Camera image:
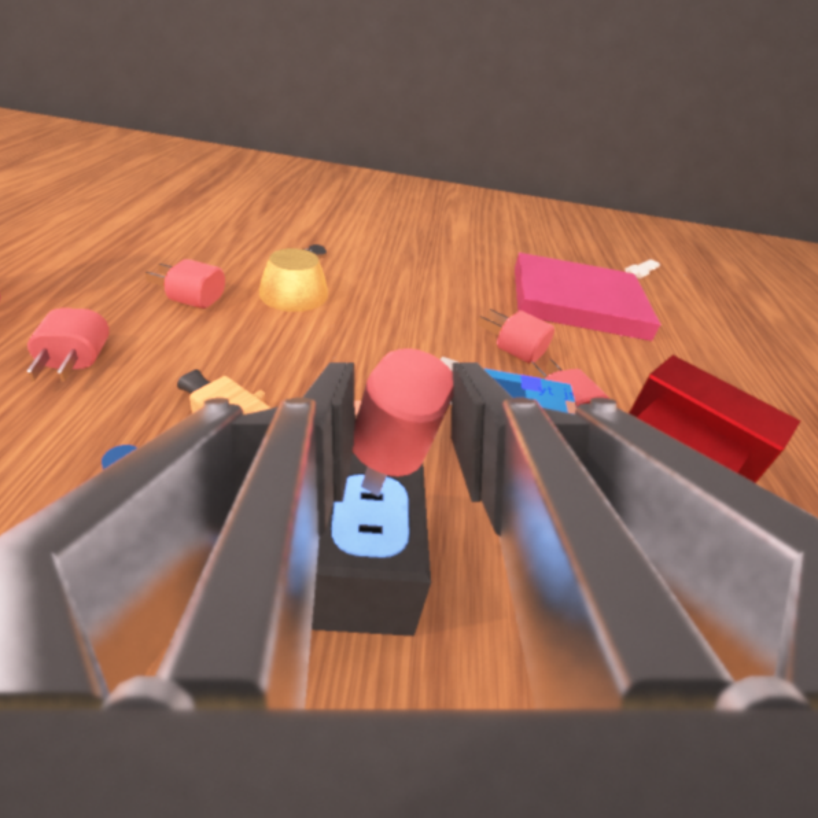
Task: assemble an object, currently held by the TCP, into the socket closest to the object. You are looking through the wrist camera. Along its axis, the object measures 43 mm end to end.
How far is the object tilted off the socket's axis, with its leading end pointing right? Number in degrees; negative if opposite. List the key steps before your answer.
Leading end at [378, 476]
30 mm back along its center line: [402, 411]
If it were straight, that would be at [389, 408]
The difference has a component of 13.3 px right
At about 3.49 px/mm, that's 13.3 / 3.49 = 3.8 mm
Its top leans asin(3.8 / 30) = 7° that way, so its leading end points left
Answer: -7
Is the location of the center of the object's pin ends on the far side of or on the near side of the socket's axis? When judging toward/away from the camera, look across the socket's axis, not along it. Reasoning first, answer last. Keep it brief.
Leading end at [378, 476], socket at [371, 512]
Gap along the axis ≈ 13.7 mm
Pushed straight in, it lands at [373, 503]
Its miss has a component of 9.2 px to the far side
Scale that way ≈ 2.51 px/mm
Offset = 9.2 / 2.51 = 3.7 mm
Answer: far side
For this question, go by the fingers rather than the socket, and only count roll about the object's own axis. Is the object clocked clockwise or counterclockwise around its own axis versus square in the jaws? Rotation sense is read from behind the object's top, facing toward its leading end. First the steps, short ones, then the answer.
Across its leading end, its midline runs from [369, 472] to [387, 481]
Square in the fingers, that would run from [368, 475] to [387, 478]
So it's rolled about 23° clockwise
Answer: clockwise
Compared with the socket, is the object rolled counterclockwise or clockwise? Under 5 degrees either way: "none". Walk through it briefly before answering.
Across its leading end, its midline runs from [369, 472] to [387, 481]
Matched to the socket, that would run from [368, 475] to [387, 478]
So it's rolled about 23° clockwise
Answer: clockwise
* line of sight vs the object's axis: 40 degrees
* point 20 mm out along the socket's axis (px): [378, 472]
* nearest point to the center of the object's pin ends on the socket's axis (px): [375, 485]
